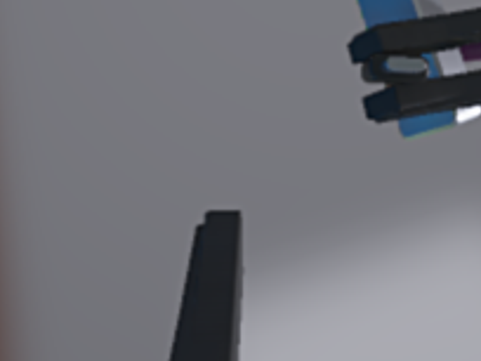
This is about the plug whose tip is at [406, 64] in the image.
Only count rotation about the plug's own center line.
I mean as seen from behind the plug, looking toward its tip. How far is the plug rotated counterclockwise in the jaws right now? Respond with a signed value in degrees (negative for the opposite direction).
16
